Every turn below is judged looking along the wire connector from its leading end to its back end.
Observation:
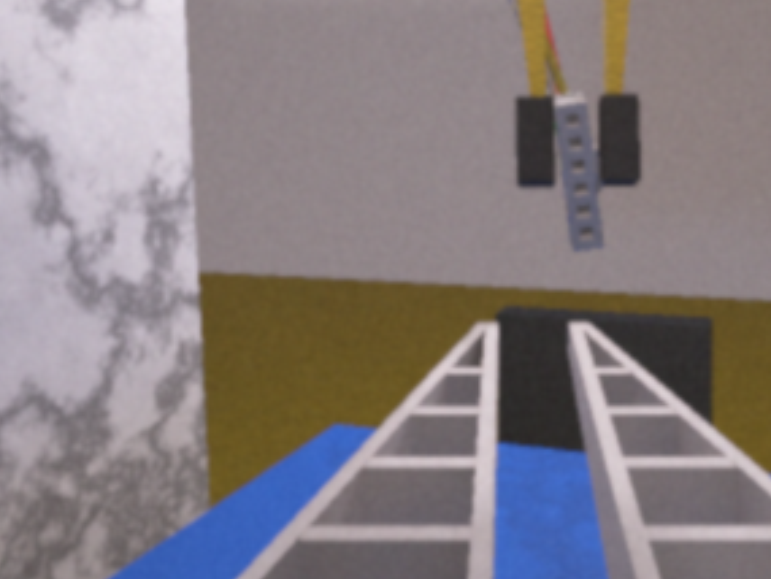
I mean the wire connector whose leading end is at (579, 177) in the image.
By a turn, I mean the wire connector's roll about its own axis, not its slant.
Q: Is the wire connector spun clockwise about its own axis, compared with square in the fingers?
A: No
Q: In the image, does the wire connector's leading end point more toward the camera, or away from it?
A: Toward
